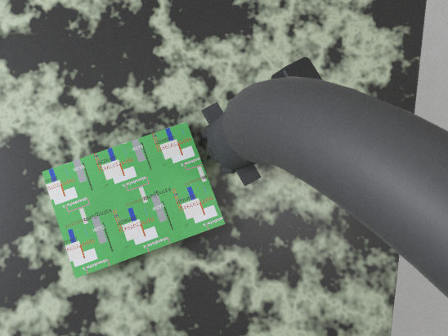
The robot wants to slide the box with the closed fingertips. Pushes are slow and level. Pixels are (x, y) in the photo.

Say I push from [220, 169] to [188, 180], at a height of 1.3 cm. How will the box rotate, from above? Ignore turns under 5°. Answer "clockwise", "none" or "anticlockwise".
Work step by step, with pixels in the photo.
In the photo, it goes mostly left.
The center of mass is at [132, 197].
The push's line passes through the center of mass.
Pushing left, through the center of mass, slides it with almost no turn.
Answer: none
